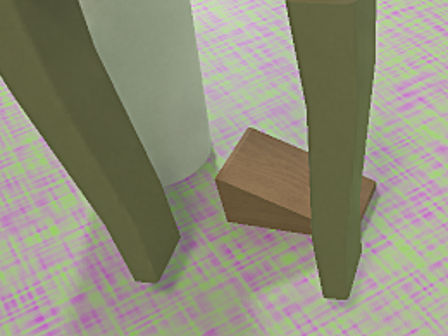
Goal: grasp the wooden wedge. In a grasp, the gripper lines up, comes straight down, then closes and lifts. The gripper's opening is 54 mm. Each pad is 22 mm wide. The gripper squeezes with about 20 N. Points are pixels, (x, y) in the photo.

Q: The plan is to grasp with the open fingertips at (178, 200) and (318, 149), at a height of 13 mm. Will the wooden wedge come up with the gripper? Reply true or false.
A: false
